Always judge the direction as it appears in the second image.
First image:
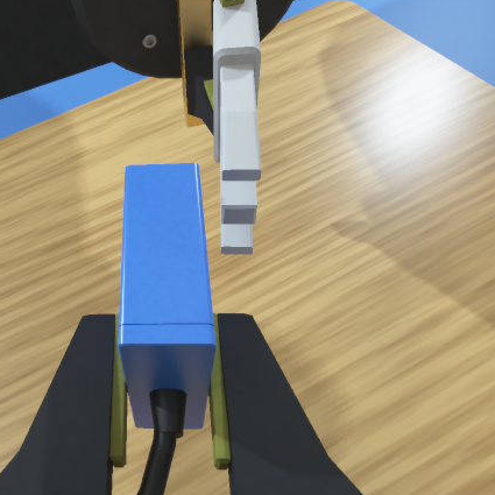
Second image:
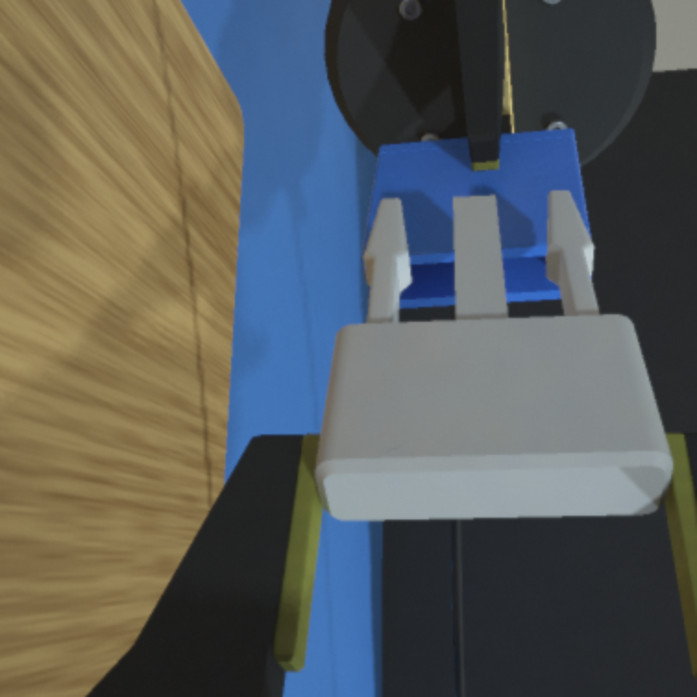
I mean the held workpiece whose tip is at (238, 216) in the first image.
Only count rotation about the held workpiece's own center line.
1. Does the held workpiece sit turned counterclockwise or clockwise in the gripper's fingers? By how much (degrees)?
0 degrees
